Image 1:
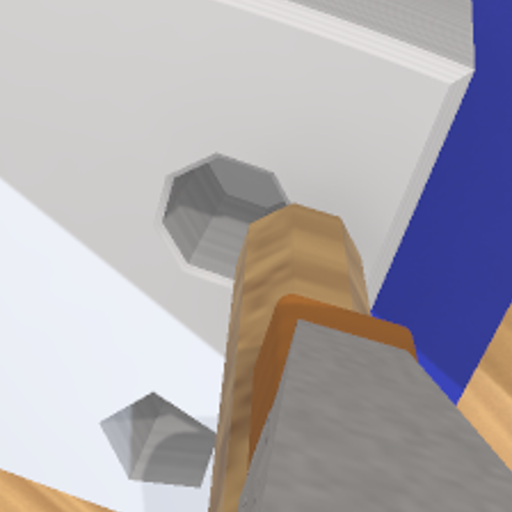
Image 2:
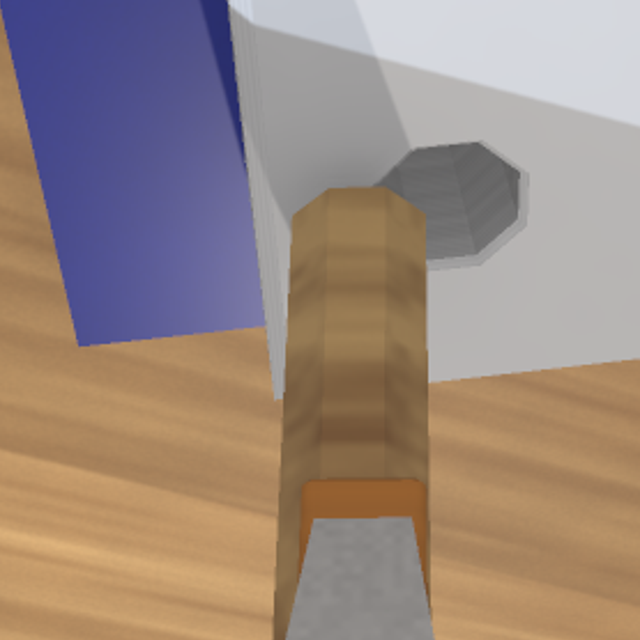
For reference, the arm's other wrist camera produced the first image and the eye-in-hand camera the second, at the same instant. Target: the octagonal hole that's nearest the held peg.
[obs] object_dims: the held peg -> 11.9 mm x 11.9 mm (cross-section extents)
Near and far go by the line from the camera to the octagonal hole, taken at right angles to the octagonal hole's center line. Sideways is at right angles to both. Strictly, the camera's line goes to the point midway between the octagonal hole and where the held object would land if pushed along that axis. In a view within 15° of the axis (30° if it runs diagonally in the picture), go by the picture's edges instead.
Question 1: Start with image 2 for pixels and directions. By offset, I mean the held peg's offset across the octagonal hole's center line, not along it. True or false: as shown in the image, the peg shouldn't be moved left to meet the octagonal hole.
True

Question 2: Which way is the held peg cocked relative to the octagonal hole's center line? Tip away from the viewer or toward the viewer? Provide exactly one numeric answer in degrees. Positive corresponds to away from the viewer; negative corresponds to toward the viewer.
-6

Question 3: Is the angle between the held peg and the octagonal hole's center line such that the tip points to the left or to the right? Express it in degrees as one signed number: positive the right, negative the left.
9

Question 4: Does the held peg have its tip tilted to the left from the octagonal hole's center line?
No
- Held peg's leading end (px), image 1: (298, 261)
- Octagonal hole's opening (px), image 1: (225, 223)
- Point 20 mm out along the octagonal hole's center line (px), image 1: (175, 324)
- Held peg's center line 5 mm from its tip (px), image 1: (298, 282)
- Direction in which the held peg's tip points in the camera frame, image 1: [0.00, -0.56, 0.83]
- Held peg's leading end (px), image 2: (359, 233)
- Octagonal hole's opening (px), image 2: (448, 208)
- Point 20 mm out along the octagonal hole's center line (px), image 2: (485, 360)
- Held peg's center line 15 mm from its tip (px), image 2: (357, 364)
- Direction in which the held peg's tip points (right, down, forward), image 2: [0.01, -0.83, 0.56]
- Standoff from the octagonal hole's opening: 2.2 mm
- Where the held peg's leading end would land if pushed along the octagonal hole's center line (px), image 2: (356, 217)
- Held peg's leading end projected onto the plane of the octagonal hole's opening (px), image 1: (301, 251)
